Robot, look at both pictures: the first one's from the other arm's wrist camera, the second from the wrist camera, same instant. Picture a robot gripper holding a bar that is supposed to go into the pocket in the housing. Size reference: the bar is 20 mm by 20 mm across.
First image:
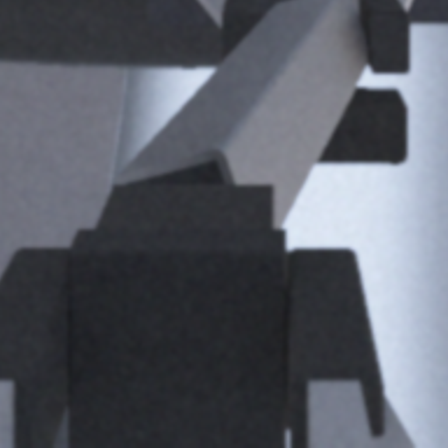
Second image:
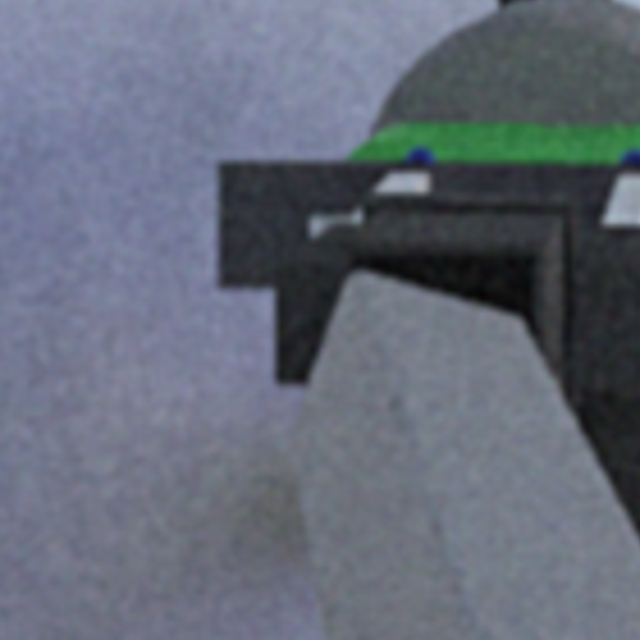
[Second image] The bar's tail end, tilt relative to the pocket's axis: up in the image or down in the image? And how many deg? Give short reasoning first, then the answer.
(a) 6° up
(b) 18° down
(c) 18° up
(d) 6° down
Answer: Tip at [408, 382]
50 mm back along its center line: [475, 580]
If it were straight, that would be at [314, 521]
The difference has a component of 67.1 px down in the image
At about 11.93 px/mm, that's 67.1 / 11.93 = 5.6 mm
Its tail end leans asin(5.6 / 50) = 6° that way, so its tip points up in the image
Answer: d
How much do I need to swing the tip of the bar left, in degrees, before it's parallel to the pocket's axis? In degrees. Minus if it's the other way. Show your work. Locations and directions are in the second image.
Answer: Tip at [408, 382]
50 mm back along its center line: [475, 580]
If it were straight, that would be at [314, 521]
The difference has a component of 156.7 px right
At about 11.95 px/mm, that's 156.7 / 11.95 = 13.1 mm
Its tail end leans asin(13.1 / 50) = 15° that way, so its tip points left
Answer: -15
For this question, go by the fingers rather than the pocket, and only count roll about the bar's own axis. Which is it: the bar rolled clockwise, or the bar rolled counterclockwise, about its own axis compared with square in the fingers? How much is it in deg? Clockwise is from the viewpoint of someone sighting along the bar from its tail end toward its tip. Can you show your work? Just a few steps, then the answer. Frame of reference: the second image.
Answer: Across its tip, its midline runs from [318, 357] to [495, 406]
Square in the fingers, that would run from [312, 390] to [501, 374]
So it's rolled about 21° clockwise
Answer: clockwise, 21°
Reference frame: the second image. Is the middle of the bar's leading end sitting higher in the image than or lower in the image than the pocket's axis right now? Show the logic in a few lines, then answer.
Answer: Tip at [408, 382], pocket at [443, 345]
Gap along the axis ≈ 13.9 mm
Pushed straight in, it lands at [427, 354]
Its miss has a component of 8.8 px down in the image
Scale that way ≈ 8.82 px/mm
Offset = 8.8 / 8.82 = 1.0 mm
Answer: lower
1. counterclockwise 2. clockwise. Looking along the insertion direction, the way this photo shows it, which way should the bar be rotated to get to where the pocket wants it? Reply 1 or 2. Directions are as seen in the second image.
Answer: 1
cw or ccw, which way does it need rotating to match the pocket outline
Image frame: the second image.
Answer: ccw
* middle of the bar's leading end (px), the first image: [188, 220]
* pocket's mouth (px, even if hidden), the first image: [193, 263]
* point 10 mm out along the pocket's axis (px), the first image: [197, 236]
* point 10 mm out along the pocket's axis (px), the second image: [430, 364]
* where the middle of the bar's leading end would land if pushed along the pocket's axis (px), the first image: [181, 256]
